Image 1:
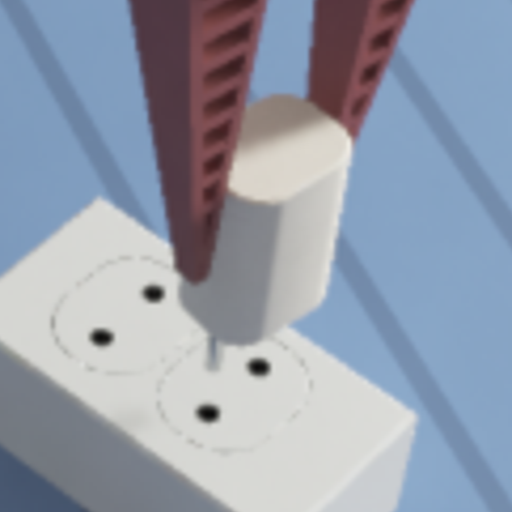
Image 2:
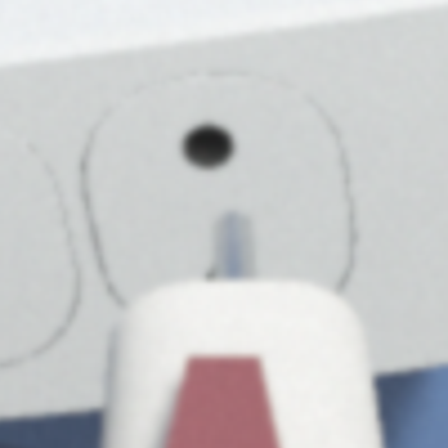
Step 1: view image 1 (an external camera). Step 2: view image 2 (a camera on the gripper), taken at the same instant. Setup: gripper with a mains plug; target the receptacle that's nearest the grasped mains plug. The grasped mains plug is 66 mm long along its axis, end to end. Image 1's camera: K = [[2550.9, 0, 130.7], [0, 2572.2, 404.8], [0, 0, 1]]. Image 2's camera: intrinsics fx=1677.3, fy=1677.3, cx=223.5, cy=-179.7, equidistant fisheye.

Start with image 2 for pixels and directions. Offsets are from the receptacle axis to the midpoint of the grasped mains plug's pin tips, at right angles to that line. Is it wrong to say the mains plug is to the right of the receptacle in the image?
No
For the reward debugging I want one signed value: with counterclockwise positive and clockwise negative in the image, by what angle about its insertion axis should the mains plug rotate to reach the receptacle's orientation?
8.3°
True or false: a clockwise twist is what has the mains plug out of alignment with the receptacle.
True
